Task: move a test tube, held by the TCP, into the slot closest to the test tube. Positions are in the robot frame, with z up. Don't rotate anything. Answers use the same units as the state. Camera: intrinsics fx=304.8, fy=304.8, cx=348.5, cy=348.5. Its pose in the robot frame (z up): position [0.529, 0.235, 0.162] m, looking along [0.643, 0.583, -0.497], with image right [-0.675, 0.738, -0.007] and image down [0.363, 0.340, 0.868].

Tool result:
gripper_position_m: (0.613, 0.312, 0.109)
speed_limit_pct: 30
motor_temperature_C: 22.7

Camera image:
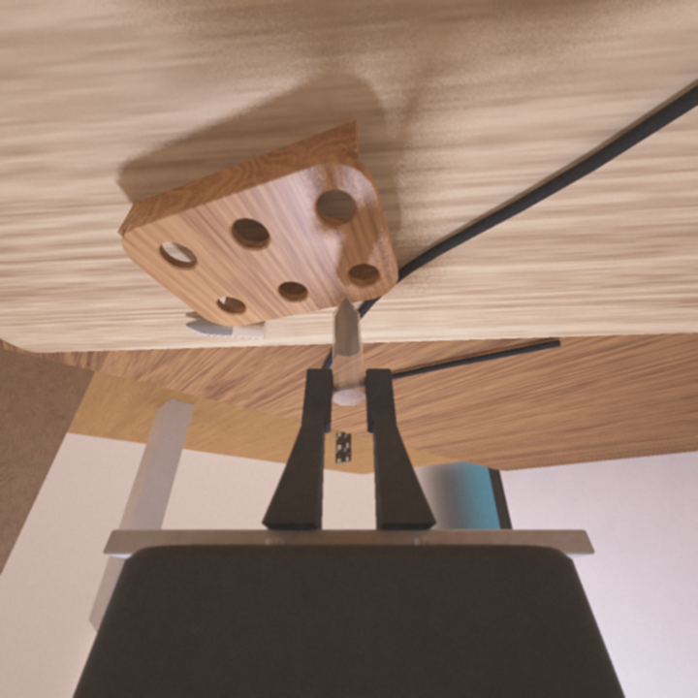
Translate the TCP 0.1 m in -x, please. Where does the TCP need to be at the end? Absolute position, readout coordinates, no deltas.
(0.513, 0.312, 0.109)
